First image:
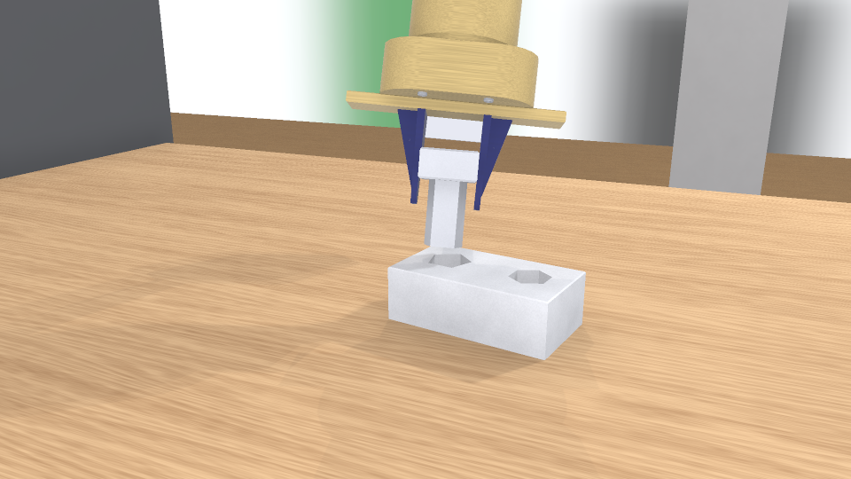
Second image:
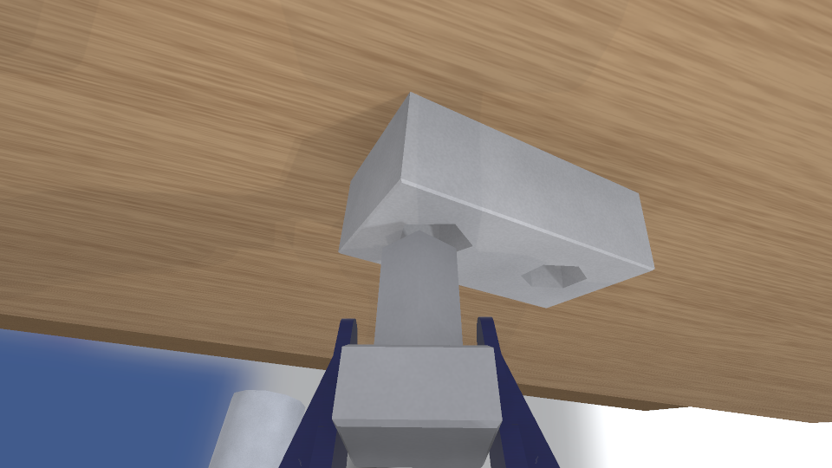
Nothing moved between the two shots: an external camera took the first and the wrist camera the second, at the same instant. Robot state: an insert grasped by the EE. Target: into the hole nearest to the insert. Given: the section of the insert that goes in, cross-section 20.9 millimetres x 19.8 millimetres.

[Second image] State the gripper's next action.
Swing the insert's tail end 3° to the left and 14° away from the viewer, pivoting on its tip. Roll it 28° clockwise, as seen from its tail end. Move the insert 0.39 cm to the right and 0.31 cm away from the viewer. Then guide it straight in.
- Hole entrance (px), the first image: (449, 260)
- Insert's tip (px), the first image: (442, 246)
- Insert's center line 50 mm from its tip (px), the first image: (450, 153)
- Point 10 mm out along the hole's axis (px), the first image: (449, 242)
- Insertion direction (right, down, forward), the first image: [0.00, 0.95, 0.30]
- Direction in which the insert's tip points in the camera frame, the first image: [-0.08, 0.99, 0.07]
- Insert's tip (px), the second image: (419, 255)
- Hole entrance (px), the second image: (433, 240)
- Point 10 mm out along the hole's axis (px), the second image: (431, 271)
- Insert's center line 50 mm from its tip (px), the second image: (417, 442)
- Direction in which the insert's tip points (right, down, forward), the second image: [0.01, -0.74, 0.67]
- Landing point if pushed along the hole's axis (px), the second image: (420, 234)
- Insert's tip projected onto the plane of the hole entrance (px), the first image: (442, 258)
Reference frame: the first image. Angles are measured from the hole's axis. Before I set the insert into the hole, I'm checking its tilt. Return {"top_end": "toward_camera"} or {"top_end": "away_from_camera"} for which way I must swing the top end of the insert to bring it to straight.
{"top_end": "toward_camera"}
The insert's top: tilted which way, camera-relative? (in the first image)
Away from the camera.
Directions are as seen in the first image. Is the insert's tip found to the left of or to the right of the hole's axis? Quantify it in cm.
Left, 0.37 cm
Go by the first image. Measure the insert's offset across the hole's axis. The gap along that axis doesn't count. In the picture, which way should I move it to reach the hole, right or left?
right
